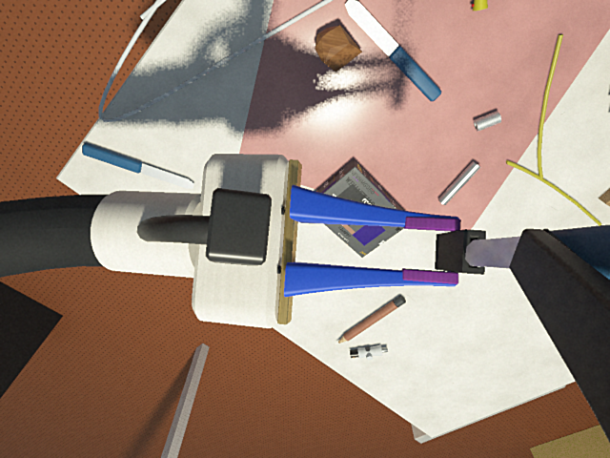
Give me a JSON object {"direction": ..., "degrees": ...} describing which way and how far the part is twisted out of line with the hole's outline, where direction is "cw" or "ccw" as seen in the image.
{"direction": "cw", "degrees": 4}
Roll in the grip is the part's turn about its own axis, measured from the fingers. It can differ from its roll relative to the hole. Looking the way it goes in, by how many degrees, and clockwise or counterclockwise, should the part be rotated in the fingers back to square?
It should be rotated 4° counterclockwise back to square.
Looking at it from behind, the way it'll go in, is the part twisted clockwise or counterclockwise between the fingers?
clockwise
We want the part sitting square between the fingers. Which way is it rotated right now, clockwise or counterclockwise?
Right now it's rotated clockwise, by 4°.
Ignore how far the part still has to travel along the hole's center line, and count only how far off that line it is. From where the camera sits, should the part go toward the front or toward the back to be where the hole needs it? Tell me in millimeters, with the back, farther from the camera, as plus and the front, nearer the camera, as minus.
+4.3 mm
